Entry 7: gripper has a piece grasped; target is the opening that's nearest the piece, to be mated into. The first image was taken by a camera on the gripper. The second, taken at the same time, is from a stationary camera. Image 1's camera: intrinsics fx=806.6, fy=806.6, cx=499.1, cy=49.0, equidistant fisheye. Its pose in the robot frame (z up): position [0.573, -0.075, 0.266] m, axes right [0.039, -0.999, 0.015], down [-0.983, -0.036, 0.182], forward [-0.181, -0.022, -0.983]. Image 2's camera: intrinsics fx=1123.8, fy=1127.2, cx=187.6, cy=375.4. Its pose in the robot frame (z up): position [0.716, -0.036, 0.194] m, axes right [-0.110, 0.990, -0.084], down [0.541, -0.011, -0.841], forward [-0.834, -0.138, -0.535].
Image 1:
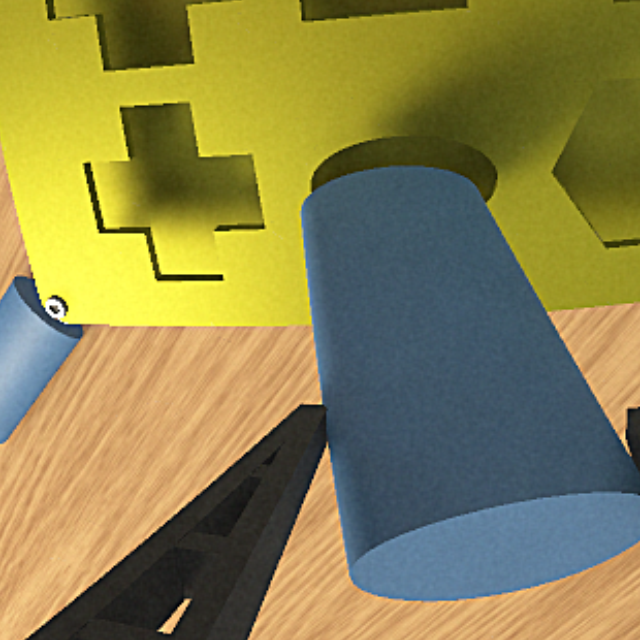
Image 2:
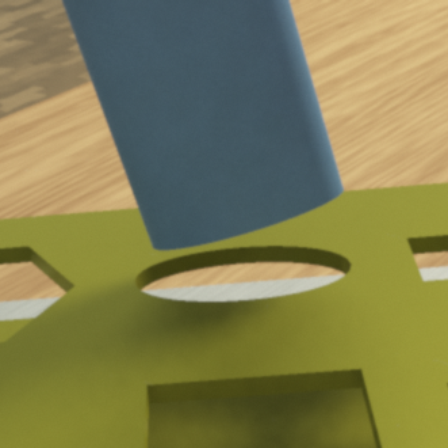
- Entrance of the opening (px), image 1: (402, 183)
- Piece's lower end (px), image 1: (391, 205)
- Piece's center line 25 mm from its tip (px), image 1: (409, 263)
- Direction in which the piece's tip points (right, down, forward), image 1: [-0.26, -0.28, 0.92]
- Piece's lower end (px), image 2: (246, 218)
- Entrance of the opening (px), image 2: (242, 272)
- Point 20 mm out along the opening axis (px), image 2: (236, 183)
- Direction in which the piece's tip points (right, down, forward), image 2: [0.32, 0.86, 0.40]
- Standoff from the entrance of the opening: 11.9 mm
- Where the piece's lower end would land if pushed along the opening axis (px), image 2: (249, 270)
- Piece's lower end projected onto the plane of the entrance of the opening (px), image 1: (396, 187)
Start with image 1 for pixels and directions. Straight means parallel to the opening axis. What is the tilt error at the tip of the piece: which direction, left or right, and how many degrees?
Left, 15.8°
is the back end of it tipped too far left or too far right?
right
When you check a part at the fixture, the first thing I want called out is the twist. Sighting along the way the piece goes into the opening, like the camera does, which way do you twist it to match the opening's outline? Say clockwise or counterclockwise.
counterclockwise
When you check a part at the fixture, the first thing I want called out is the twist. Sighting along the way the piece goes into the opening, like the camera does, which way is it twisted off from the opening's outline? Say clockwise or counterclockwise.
clockwise
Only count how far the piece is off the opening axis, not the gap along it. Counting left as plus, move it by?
-1.1 mm
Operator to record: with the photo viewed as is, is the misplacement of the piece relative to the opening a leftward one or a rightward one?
Leftward
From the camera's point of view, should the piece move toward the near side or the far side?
Toward the near side.
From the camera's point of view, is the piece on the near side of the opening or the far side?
The far side.
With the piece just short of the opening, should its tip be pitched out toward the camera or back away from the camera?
Back away from the camera
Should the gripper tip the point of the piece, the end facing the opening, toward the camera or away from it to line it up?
Away from it
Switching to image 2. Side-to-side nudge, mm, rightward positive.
-1.5 mm
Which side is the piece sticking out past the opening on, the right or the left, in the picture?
right
